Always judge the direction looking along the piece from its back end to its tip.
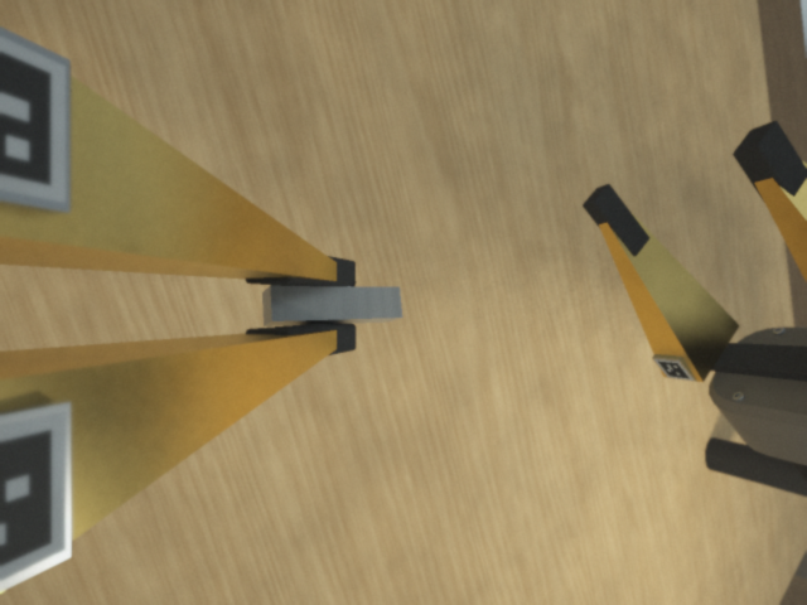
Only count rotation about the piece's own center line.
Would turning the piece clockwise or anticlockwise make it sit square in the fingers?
Clockwise
